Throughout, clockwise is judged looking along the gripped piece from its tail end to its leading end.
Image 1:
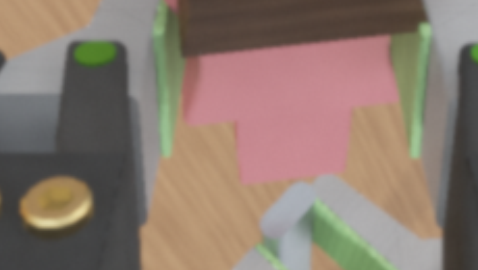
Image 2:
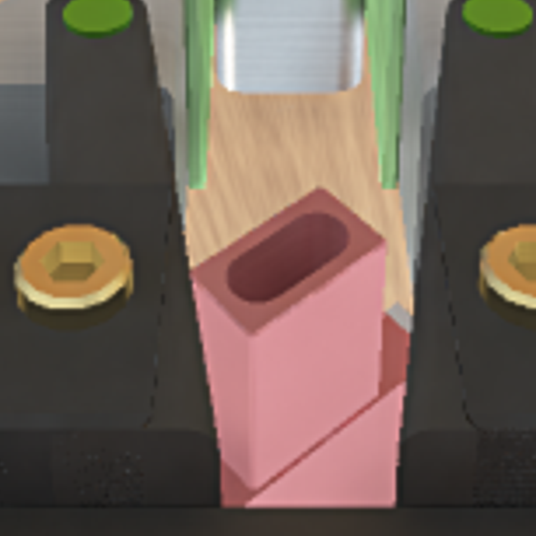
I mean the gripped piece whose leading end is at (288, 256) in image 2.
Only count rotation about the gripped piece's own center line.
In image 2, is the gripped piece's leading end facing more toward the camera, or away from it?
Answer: toward
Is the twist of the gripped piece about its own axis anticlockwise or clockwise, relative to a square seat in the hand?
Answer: anticlockwise
